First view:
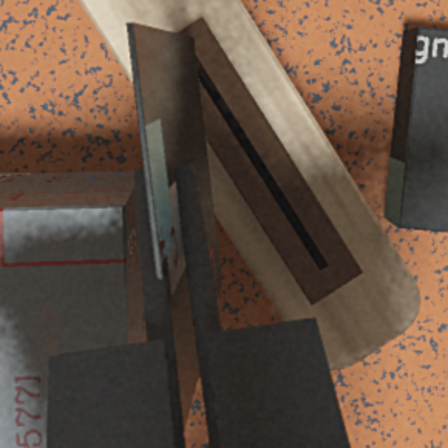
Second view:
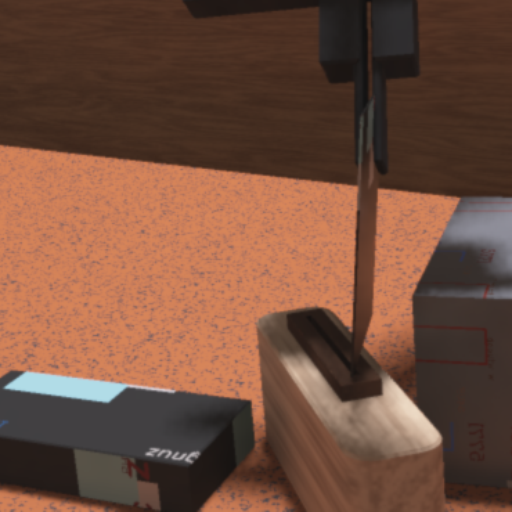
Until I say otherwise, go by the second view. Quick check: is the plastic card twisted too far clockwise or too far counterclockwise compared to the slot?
clockwise
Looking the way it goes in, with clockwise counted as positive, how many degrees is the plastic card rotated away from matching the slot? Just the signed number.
+25.7
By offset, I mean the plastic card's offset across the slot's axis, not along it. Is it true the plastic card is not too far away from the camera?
Yes
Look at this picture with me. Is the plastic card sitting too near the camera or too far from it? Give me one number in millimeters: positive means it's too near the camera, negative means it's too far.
+3.5 mm
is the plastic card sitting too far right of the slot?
yes
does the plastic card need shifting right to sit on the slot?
no
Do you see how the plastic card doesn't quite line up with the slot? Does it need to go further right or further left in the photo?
It needs to go further left.
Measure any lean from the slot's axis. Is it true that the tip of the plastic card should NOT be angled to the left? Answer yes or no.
yes
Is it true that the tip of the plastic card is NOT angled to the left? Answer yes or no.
no
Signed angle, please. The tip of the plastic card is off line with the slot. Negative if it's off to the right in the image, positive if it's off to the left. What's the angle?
5.4°
